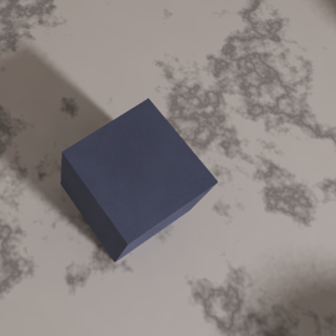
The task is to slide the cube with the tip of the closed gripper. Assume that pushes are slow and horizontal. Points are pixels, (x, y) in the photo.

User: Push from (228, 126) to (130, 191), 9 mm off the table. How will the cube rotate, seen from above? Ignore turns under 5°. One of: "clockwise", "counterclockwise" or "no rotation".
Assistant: no rotation
